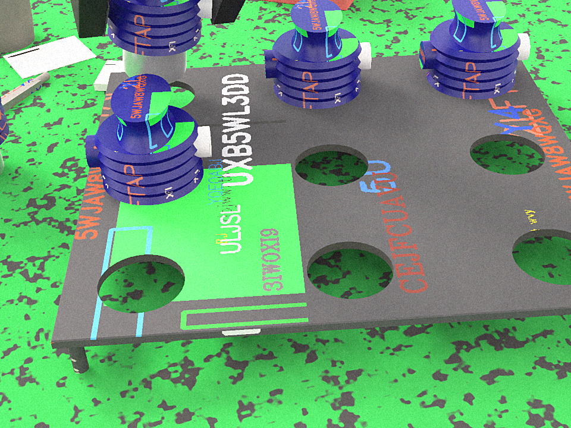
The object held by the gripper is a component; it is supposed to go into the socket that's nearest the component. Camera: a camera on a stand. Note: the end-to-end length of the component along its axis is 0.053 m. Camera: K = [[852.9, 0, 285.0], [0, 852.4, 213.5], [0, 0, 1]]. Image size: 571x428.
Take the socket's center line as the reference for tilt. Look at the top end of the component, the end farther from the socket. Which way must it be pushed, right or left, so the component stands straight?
Left
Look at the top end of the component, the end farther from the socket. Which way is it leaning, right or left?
Right
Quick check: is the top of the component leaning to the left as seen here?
No.
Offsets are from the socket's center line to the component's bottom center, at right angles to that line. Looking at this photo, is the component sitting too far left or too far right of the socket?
It's sitting too far left.
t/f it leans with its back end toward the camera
true
